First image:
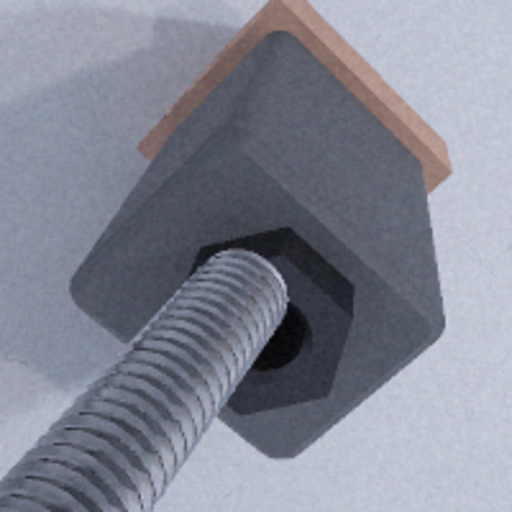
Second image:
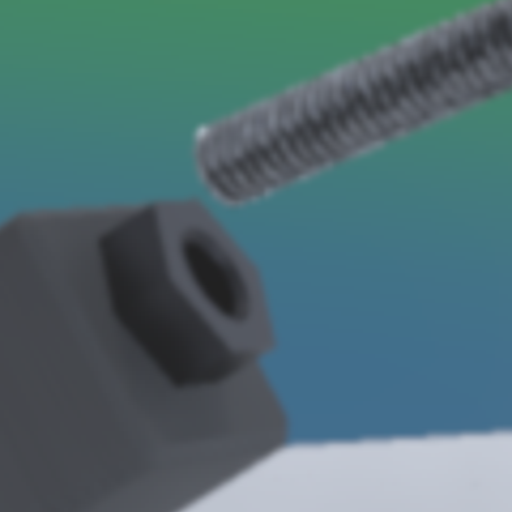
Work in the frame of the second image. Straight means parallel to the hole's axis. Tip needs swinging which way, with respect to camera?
Toward the camera.
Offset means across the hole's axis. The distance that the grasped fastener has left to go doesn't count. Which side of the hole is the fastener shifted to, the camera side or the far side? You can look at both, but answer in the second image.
The camera side, 6.3 mm.
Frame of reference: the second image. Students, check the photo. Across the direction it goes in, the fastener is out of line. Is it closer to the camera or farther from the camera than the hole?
Closer
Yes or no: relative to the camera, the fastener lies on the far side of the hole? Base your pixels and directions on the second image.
No
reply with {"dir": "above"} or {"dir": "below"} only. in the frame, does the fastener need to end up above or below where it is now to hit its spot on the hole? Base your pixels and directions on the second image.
{"dir": "below"}
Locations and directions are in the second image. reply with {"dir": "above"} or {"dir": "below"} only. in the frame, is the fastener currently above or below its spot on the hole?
{"dir": "above"}
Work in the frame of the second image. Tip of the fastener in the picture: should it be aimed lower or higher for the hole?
lower
